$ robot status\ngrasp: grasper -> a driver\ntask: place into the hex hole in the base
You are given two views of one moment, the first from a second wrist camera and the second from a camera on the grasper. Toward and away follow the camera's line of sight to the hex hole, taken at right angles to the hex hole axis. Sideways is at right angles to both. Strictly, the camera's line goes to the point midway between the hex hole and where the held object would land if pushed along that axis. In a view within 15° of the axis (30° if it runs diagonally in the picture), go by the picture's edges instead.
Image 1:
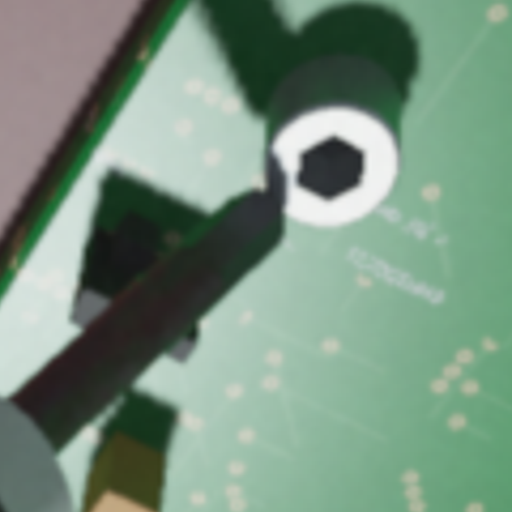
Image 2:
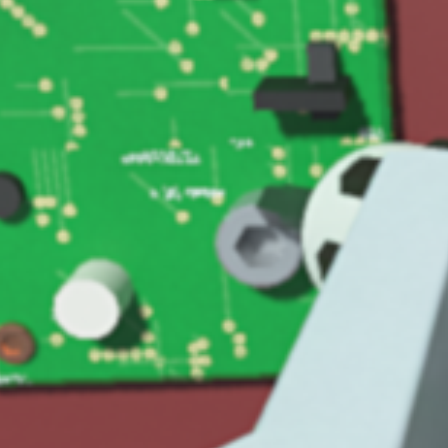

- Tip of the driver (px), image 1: [258, 217]
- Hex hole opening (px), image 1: [330, 168]
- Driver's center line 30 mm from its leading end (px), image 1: [37, 421]
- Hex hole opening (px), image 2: [259, 246]
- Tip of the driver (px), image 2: [278, 204]
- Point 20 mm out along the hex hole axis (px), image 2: [229, 302]
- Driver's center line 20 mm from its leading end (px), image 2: [332, 219]
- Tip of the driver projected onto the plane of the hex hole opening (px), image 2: [279, 202]
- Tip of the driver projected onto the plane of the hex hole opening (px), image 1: [259, 209]

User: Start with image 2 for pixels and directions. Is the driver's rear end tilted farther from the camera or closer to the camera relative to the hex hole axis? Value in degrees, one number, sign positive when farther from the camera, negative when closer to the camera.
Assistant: -20

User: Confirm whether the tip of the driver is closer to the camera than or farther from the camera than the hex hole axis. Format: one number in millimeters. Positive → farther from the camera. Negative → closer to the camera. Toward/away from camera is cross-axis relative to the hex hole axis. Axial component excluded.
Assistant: -6

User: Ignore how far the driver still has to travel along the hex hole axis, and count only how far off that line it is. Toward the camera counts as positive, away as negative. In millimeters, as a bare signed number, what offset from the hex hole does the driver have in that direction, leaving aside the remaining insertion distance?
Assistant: 6

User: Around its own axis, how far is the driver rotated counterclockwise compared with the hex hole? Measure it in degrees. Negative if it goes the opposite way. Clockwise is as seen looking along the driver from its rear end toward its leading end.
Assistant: +1

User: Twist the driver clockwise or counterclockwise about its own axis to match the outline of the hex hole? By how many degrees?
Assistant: Clockwise, 1°

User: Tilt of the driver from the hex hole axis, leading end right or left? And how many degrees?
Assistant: Left, 15°
